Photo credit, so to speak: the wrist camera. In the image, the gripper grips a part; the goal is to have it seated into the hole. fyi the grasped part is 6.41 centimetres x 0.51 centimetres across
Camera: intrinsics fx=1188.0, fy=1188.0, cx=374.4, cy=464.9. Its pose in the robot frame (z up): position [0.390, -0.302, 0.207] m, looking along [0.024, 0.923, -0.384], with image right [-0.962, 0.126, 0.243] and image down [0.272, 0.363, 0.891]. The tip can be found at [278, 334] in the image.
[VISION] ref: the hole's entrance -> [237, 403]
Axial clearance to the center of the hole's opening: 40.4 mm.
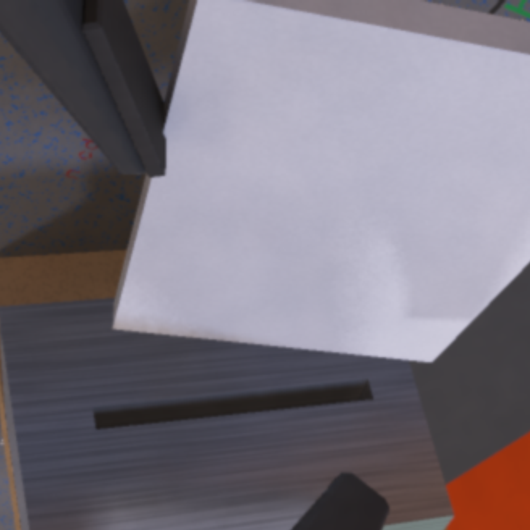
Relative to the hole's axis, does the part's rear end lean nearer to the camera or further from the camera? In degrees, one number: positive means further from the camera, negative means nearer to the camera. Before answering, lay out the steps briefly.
If it were straight, the part would be seen about 34° from end-on
It's seen about 26° from end-on
Its rear end leans 34 - 26 = 8° nearer to the camera, so its tip points further from the camera
Answer: -8

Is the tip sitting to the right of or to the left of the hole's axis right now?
Right

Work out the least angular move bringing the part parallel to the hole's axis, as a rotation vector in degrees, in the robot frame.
[10, -4, 2]

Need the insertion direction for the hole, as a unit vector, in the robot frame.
[0.37, 0.93, 0.00]

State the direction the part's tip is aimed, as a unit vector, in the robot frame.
[0.38, 0.91, -0.18]

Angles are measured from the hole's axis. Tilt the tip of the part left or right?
Right

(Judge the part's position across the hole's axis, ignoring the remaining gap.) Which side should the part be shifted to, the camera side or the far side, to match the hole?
The far side, 5.8 mm.

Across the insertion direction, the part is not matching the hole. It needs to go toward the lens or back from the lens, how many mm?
Back from the lens, 5.8 mm.

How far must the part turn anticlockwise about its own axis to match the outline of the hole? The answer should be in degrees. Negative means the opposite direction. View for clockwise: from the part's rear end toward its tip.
11

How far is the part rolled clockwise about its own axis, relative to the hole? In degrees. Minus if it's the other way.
11

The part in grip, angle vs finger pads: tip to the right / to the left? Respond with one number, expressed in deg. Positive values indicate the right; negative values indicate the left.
-23

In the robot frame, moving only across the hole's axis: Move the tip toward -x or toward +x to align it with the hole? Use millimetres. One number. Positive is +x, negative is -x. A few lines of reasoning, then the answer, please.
Move to the right ≈ -4.2 mm, along [-0.84, 0.33, 0.43]
Move further from the camera ≈ 5.8 mm, along [-0.40, 0.16, -0.90]
x: -4.2 × -0.84 + 5.8 × -0.4 = 1.2 mm
Answer: 1.2

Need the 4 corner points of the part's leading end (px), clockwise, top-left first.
[113, 304], [430, 339], [431, 362], [112, 329]

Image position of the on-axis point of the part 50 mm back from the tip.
[349, 217]

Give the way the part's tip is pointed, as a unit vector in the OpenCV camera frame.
[-0.30, 0.27, 0.91]

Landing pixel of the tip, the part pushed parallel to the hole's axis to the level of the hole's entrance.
[249, 429]

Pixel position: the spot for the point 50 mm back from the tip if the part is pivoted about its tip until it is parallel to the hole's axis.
[329, 168]
